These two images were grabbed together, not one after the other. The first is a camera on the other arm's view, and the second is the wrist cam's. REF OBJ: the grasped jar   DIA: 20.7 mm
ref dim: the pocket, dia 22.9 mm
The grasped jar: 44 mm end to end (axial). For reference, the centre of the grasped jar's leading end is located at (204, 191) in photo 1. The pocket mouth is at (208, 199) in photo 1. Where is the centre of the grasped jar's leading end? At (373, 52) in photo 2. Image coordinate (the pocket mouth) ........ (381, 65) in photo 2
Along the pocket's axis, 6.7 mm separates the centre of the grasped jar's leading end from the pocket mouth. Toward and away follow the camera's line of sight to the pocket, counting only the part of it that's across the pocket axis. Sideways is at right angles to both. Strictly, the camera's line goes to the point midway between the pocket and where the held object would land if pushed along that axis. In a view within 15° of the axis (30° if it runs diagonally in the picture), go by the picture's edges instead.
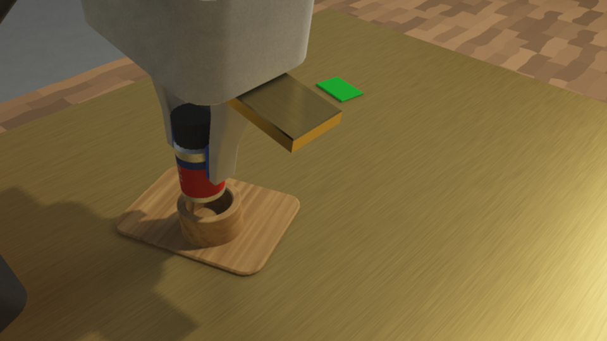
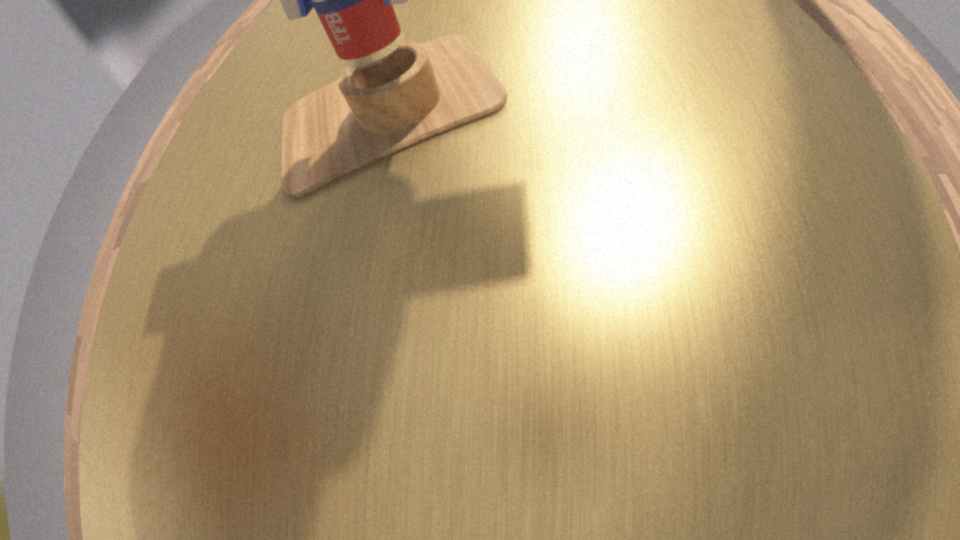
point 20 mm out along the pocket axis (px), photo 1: (203, 167)
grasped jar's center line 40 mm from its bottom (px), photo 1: (194, 120)
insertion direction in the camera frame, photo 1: [0.00, 0.78, 0.62]
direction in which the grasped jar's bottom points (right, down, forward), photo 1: [-0.02, 0.79, 0.61]
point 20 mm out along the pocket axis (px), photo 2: (359, 15)
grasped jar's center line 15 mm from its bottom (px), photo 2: (356, 13)
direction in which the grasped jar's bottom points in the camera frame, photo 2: [0.15, 0.43, 0.89]
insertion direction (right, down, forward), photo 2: [0.16, 0.41, 0.90]
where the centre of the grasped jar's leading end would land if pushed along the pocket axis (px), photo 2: (380, 68)
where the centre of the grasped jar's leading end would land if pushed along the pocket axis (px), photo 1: (205, 202)
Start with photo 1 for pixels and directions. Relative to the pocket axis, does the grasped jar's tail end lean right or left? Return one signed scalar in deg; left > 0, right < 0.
-1
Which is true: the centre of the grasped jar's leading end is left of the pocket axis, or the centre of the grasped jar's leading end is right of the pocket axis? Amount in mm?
left, 1.6 mm
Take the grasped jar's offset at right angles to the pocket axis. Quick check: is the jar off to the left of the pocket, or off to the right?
It's off to the left.
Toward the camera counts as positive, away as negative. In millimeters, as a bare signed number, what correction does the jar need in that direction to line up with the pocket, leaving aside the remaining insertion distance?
-1.1
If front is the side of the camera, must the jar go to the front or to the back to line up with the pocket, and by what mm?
To the back, 1.1 mm.
